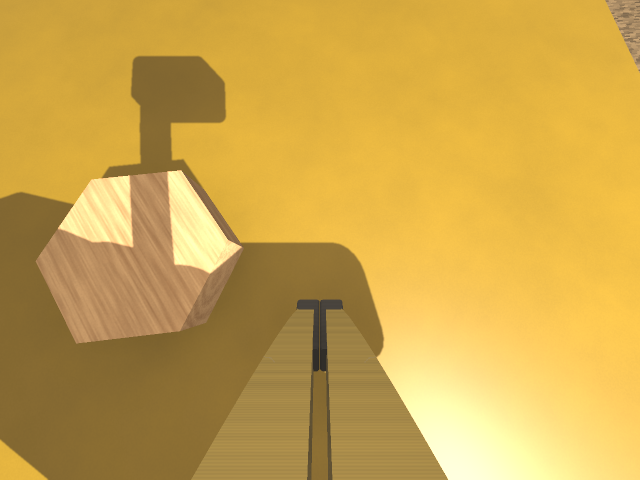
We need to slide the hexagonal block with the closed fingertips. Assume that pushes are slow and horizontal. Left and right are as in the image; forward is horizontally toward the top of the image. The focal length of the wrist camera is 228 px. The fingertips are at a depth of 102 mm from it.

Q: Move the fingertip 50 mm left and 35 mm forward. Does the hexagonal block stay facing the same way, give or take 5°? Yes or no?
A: No

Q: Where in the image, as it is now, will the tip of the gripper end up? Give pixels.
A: (216, 235)
